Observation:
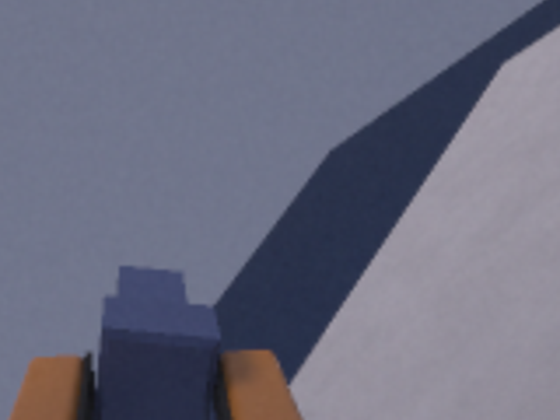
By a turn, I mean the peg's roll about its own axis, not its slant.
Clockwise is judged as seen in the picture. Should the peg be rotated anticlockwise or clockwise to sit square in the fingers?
anticlockwise

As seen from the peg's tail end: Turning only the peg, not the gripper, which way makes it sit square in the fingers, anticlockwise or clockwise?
anticlockwise
